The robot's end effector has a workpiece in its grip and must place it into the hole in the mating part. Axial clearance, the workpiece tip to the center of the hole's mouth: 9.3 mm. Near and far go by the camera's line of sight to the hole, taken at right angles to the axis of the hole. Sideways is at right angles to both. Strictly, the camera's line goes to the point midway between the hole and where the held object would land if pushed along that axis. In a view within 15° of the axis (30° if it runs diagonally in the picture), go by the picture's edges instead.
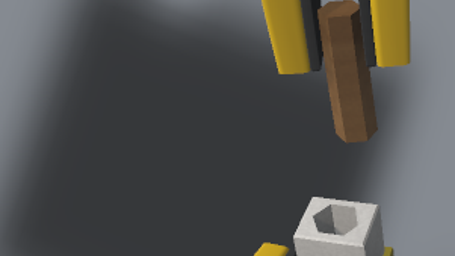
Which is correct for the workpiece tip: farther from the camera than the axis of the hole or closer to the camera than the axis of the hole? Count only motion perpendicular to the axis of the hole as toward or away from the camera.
farther
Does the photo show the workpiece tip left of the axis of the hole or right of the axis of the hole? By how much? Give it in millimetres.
right, 6.2 mm
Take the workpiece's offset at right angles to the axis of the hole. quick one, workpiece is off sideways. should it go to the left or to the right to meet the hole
to the left
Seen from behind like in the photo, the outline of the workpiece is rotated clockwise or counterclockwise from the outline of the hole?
counterclockwise
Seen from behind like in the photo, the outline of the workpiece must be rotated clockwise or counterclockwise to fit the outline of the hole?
clockwise
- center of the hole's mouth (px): (337,219)
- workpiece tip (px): (356,131)
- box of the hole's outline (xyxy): [313, 204, 361, 235]
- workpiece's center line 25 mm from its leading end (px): (341,22)
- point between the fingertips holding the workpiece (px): (345,54)
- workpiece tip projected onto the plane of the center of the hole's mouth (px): (360,168)
